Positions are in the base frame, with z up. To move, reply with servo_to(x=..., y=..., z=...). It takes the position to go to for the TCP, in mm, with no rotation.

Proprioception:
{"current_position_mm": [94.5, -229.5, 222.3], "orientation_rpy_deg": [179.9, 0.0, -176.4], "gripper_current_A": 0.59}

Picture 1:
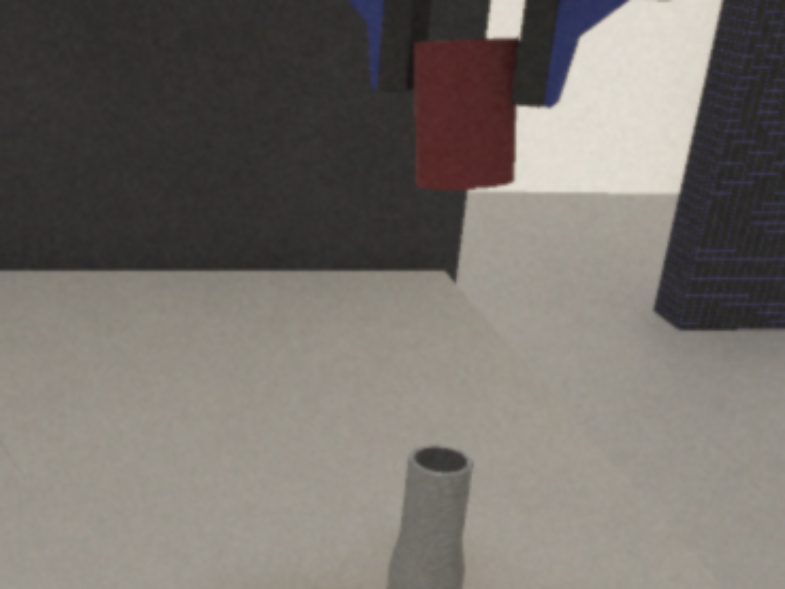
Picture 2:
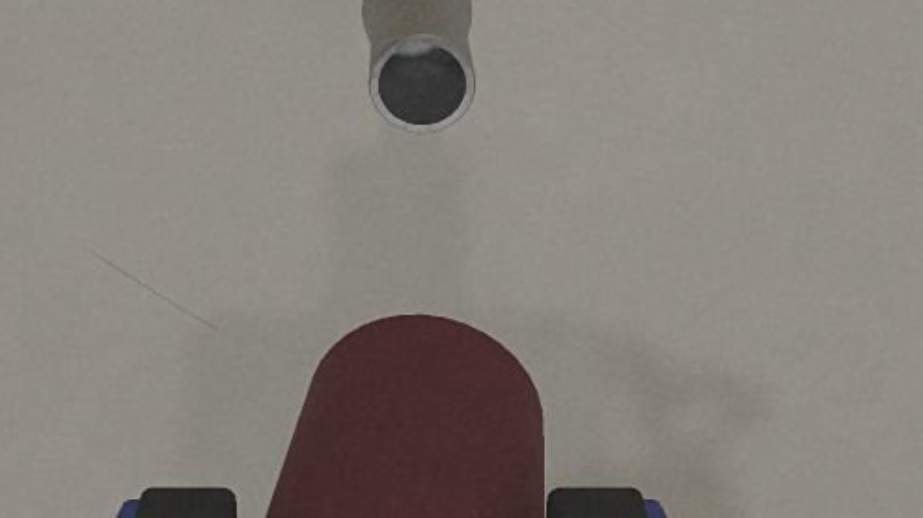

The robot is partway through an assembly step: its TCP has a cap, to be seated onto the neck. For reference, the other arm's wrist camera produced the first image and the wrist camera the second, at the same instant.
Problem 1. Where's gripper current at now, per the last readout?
0.59 A
